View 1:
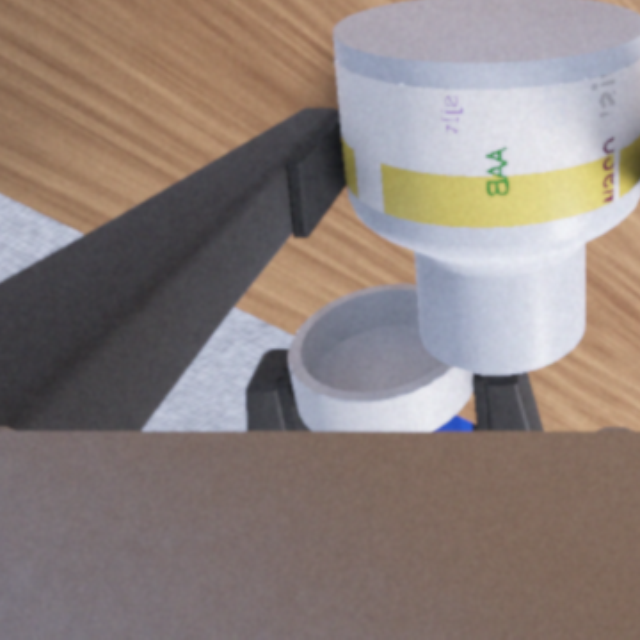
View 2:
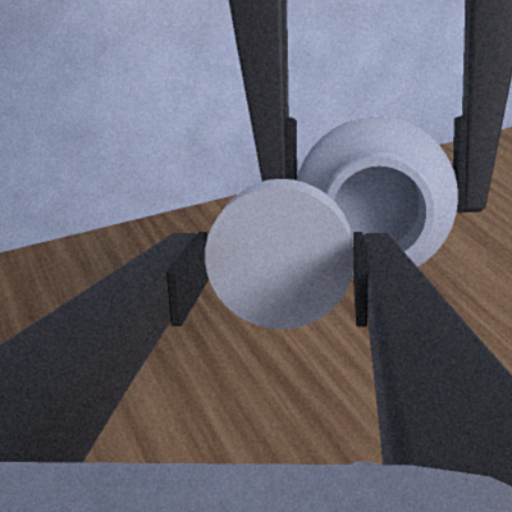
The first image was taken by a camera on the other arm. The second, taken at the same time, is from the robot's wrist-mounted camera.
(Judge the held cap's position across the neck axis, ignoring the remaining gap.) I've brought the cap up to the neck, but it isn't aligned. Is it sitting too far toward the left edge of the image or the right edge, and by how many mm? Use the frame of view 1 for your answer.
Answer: The left edge, 24.0 mm
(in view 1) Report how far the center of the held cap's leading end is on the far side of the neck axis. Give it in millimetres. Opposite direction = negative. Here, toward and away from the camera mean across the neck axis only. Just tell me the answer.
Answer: +12.8
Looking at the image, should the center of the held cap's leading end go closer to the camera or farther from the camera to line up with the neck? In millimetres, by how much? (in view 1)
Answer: 12.8 mm closer
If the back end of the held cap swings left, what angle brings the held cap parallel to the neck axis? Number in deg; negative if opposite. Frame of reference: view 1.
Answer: +2.5
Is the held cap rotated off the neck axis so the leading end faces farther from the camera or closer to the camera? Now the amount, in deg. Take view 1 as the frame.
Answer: 5.4° closer
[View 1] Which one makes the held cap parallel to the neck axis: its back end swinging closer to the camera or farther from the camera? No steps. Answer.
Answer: closer
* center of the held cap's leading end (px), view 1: (382, 336)
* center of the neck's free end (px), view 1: (503, 326)
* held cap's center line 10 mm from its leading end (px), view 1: (387, 374)
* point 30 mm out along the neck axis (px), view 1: (507, 453)
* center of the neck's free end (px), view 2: (379, 213)
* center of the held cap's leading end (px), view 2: (283, 247)
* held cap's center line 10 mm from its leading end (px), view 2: (279, 259)
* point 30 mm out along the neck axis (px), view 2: (383, 232)
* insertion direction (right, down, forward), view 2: [0.04, -0.20, 0.98]
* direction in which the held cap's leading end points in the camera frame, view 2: [0.02, -0.30, 0.96]
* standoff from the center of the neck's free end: 7.5 mm
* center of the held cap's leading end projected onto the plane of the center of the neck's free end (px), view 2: (286, 242)
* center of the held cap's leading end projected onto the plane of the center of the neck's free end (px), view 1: (379, 304)
